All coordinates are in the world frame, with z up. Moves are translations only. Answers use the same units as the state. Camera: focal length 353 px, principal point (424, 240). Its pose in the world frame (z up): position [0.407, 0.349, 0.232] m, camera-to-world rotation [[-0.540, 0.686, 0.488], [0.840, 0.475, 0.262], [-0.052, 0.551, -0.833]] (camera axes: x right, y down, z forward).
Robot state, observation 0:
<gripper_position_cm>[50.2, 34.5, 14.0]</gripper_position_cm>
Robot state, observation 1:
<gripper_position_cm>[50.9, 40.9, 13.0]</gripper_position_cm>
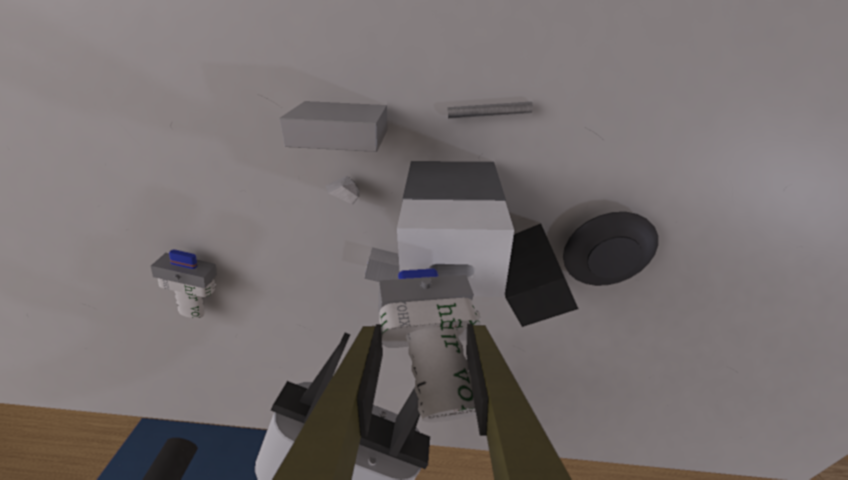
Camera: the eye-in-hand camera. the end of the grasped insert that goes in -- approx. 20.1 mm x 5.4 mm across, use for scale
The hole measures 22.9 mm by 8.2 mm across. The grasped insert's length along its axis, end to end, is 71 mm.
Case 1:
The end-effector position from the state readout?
[50.9, 40.9, 13.0]

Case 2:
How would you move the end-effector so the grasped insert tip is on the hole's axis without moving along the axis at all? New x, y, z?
[50.1, 42.5, 13.0]

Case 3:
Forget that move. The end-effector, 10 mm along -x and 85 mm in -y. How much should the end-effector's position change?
[-1.0, -8.5, 0.0]

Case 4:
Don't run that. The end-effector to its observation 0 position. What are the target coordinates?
[50.2, 34.5, 14.0]
